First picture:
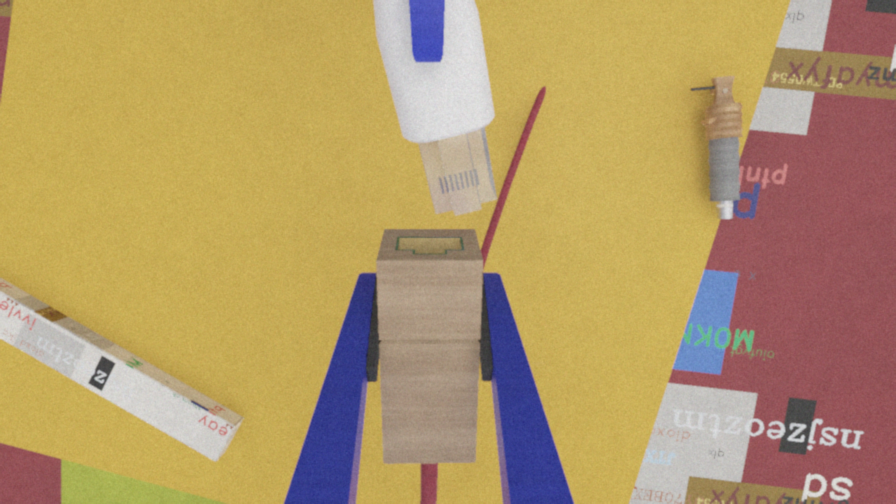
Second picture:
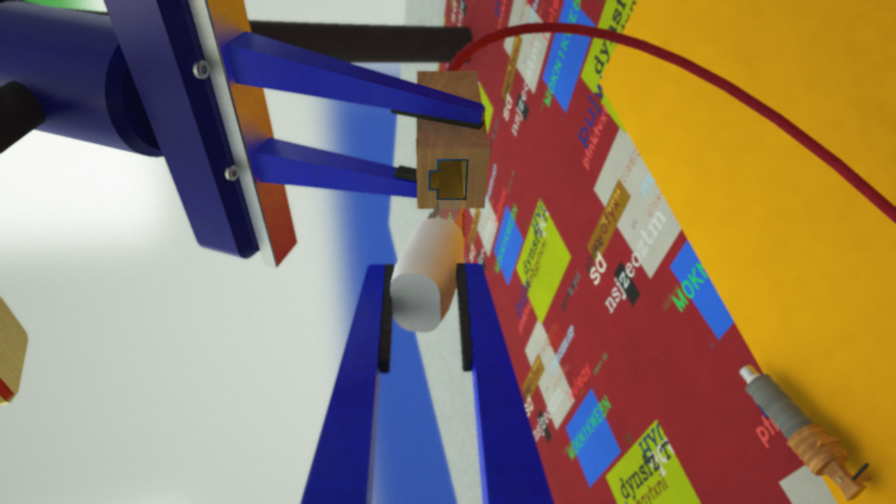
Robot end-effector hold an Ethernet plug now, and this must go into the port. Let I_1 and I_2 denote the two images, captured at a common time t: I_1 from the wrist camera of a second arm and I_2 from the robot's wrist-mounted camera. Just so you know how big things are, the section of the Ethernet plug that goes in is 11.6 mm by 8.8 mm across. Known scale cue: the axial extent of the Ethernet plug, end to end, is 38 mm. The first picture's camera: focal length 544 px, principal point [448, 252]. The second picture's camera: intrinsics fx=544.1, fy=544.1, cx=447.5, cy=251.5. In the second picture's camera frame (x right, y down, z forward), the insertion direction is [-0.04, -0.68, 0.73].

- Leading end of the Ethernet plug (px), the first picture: [463, 199]
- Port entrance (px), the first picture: [429, 243]
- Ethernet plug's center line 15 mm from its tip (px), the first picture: [448, 125]
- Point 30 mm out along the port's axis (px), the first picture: [430, 82]
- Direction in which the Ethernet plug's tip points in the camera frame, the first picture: [0.20, 0.81, 0.56]
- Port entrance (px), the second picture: [452, 180]
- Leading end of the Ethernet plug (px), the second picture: [452, 220]
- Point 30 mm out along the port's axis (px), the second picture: [457, 258]
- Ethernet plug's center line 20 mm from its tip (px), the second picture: [435, 258]
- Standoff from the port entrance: 8.9 mm
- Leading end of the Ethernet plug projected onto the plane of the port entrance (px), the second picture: [451, 199]
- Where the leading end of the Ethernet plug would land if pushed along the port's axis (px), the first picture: [462, 243]
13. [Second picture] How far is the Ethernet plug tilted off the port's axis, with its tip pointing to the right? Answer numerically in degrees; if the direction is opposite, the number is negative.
13
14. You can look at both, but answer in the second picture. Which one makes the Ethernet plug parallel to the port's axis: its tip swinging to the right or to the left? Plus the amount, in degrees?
13 degrees left
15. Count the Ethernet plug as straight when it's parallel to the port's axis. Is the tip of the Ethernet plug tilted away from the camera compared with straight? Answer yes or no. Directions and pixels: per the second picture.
yes
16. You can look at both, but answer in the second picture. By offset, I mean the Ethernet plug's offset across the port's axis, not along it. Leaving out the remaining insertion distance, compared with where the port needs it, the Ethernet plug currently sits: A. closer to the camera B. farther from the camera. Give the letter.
B
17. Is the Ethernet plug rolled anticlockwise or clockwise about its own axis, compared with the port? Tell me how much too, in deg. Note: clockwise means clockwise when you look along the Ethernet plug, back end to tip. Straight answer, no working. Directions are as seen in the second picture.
4 degrees anticlockwise
